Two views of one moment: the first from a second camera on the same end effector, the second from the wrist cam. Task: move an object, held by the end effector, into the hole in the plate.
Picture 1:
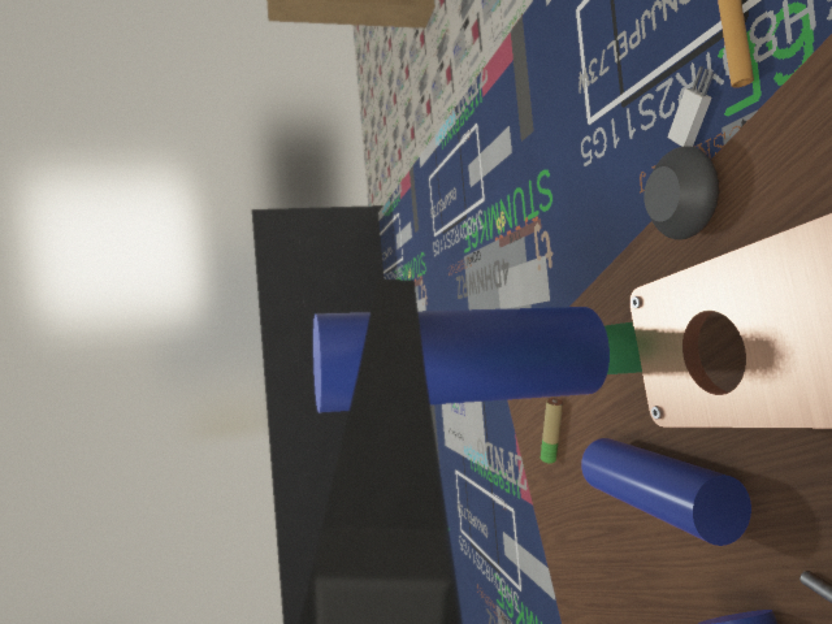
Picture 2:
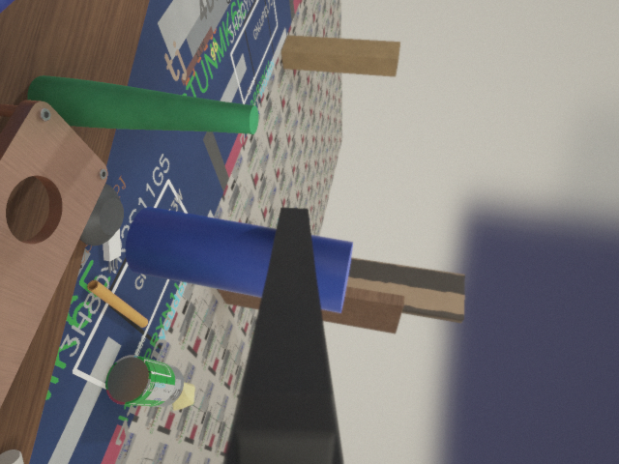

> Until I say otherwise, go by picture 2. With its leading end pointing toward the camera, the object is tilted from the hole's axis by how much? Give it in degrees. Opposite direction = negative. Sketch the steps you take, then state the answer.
If it were straight, the object would be seen about 59° from end-on
It's seen about 62° from end-on
Its tail end leans 62 - 59 = 3° away from the camera, so its leading end points toward the camera
Answer: 3

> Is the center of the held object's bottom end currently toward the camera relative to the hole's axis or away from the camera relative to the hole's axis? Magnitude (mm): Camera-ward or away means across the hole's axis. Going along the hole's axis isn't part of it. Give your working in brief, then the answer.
Picture 2: leading end at (145, 240), hole at (36, 210)
Picture 1: leading end at (584, 350), hole at (712, 352)
Let g be the gap along the axis, d the offset away from picture 2's camera, and s the offset downward in picture 2
s ≈ 5.4 mm
In picture 2 it looks 37.8 mm out along the axis: 0.73 g + 0.68 d - 0.01 s = 37.8
In picture 1 it looks -4.9 mm across the axis (down is positive): -0.92 d - 0.39 s = -4.9
Solving: g = 49.0 mm, d = 3.0 mm
Answer: away, 3.0 mm

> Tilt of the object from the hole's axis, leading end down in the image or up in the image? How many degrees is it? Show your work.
Leading end at (145, 240)
50 mm back along its center line: (265, 262)
If it were straight, that would be at (264, 258)
The difference has a component of 3.6 px down in the image
At about 2.63 px/mm, that's 3.6 / 2.63 = 1.4 mm
Its tail end leans asin(1.4 / 50) = 2° that way, so its leading end points up in the image
Answer: up, 2°
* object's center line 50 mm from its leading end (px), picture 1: (428, 357)
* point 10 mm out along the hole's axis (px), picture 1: (686, 355)
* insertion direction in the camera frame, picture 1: [0.97, -0.08, 0.24]
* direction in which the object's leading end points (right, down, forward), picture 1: [0.97, -0.03, 0.24]
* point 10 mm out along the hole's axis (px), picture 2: (57, 213)
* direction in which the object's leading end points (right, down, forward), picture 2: [-0.98, -0.17, 0.14]
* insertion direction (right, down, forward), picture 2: [-0.98, -0.14, 0.17]
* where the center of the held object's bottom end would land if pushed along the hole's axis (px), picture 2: (39, 223)
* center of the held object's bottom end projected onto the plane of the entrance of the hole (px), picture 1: (717, 336)
